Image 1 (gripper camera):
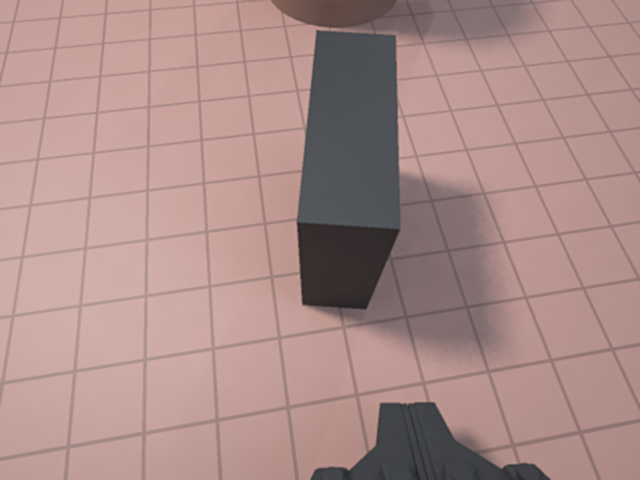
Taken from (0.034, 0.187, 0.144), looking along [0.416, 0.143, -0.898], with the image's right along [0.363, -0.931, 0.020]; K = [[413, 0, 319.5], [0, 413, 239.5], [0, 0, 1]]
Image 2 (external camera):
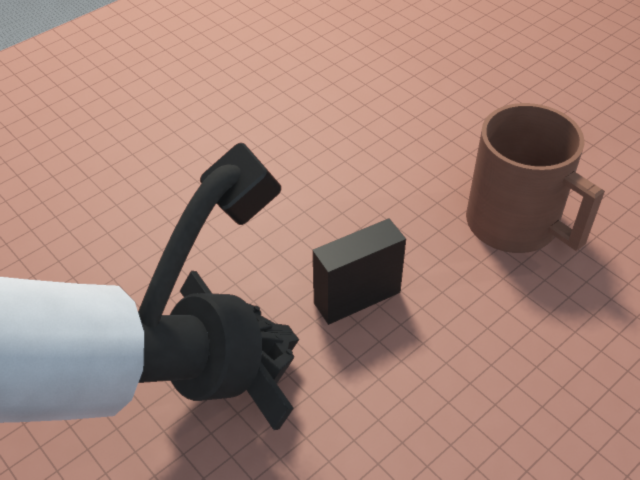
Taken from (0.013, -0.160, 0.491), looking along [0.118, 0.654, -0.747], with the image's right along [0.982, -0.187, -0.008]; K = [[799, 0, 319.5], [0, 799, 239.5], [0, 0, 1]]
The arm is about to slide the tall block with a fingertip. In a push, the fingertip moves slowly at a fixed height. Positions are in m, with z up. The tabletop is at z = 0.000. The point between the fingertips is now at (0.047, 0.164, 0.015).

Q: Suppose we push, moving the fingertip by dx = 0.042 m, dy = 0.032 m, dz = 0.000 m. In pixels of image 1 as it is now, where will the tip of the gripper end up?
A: (346, 263)

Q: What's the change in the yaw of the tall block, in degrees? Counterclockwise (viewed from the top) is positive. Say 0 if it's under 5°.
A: 0

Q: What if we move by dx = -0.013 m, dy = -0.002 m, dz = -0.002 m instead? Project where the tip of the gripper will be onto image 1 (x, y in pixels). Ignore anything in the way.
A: (397, 479)

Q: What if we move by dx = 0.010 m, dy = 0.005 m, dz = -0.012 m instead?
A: (389, 391)

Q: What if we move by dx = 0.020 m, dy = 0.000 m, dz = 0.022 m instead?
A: (442, 348)

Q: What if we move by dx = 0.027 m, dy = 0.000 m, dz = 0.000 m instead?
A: (427, 341)
